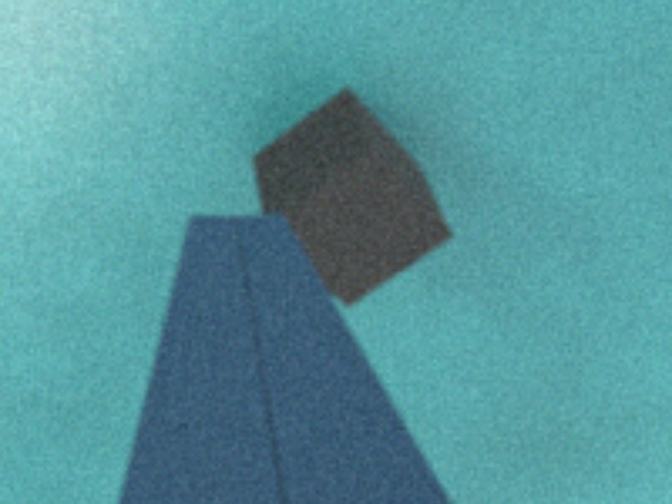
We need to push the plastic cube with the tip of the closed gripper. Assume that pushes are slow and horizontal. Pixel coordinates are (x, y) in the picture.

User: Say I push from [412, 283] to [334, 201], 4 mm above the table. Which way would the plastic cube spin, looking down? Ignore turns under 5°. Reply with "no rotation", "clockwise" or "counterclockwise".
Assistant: clockwise
